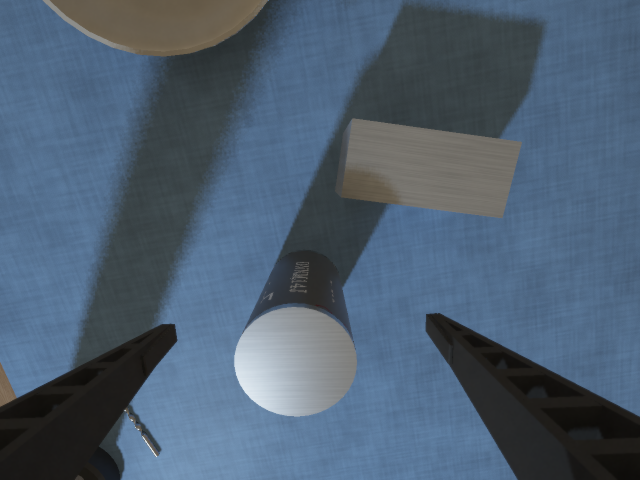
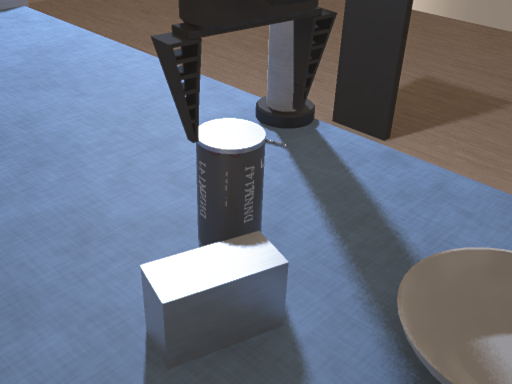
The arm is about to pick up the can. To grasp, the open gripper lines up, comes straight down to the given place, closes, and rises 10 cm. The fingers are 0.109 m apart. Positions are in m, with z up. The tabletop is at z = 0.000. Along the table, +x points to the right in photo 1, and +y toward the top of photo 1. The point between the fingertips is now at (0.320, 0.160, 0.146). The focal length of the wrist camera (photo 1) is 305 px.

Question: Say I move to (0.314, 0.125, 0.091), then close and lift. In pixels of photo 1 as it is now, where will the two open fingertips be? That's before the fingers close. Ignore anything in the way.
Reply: (211, 338) and (382, 331)

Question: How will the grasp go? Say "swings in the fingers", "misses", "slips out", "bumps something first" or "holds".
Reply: holds

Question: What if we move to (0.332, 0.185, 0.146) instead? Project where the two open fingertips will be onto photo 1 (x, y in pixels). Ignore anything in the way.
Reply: (198, 278) and (457, 267)

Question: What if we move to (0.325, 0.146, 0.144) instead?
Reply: (193, 358) and (433, 349)

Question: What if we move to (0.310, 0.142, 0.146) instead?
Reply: (159, 367) and (401, 358)
